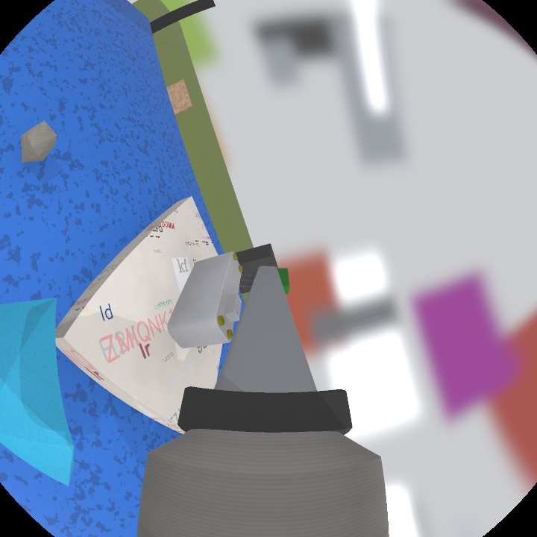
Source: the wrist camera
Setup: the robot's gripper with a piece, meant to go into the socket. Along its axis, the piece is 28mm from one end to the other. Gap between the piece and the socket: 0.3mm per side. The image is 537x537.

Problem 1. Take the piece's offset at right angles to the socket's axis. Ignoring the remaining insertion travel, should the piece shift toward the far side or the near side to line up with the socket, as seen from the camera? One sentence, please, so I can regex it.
It should shift toward the far side.
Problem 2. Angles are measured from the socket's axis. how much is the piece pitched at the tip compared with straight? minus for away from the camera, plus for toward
+10°
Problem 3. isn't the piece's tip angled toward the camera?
yes
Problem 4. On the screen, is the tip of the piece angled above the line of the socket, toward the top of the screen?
Yes
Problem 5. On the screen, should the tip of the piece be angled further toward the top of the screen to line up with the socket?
No
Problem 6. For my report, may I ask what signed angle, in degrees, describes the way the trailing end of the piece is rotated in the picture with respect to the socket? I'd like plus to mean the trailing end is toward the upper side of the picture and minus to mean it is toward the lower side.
-14°
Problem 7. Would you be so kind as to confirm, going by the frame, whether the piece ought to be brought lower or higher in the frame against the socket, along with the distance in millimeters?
Lower, 15.8 mm
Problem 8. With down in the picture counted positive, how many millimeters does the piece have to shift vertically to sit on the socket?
15.8 mm
